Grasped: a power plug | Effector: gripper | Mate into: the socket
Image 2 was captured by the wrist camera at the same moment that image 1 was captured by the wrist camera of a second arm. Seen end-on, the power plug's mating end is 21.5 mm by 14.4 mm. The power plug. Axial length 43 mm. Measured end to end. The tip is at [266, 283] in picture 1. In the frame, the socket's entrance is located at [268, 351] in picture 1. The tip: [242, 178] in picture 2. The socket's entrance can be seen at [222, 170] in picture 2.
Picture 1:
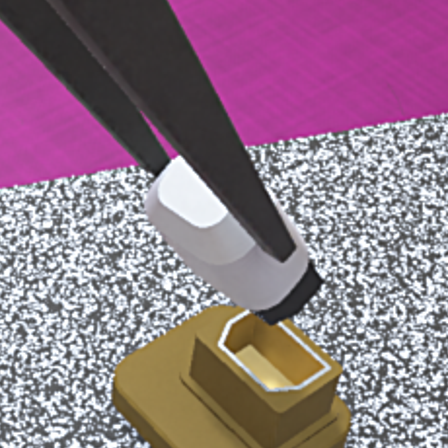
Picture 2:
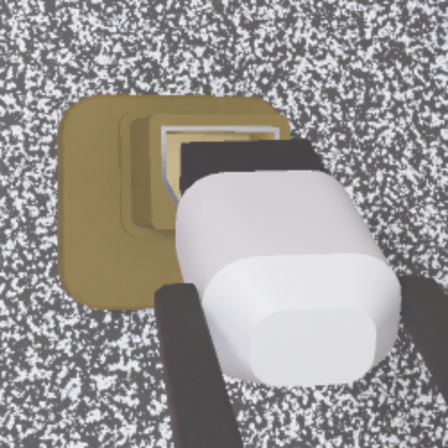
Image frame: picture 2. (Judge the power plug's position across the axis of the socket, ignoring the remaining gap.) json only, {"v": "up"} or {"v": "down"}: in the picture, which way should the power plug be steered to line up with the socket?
{"v": "up"}
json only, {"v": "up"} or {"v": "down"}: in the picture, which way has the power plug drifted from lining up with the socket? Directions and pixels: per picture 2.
{"v": "down"}
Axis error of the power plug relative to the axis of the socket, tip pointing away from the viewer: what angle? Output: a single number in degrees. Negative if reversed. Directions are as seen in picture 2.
8.3
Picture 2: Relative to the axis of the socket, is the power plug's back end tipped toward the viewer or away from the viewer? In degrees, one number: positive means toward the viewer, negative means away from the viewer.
8.3
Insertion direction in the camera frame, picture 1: [-0.02, 0.71, 0.71]
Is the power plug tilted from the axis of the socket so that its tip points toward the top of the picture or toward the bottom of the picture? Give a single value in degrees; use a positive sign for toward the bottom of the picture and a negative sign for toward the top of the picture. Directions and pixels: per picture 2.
-29.8
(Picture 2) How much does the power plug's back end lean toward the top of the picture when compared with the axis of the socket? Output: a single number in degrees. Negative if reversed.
-29.8
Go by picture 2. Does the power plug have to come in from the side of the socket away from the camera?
No
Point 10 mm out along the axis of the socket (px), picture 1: [275, 323]
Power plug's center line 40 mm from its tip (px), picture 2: [307, 334]
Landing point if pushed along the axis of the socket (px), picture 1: [252, 344]
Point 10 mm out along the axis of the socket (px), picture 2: [240, 169]
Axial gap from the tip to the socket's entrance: 21 mm
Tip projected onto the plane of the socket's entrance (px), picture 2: [204, 179]
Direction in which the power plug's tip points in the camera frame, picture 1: [0.45, 0.46, 0.77]
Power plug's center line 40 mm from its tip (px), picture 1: [202, 197]
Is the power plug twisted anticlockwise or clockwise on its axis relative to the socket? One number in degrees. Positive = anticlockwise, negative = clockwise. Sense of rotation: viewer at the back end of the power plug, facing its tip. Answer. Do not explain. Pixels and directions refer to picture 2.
3.4
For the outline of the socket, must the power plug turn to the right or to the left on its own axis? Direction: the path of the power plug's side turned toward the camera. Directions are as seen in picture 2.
Right
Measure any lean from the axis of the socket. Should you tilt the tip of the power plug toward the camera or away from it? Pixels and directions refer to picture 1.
toward
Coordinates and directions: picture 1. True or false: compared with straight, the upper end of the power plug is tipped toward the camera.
True
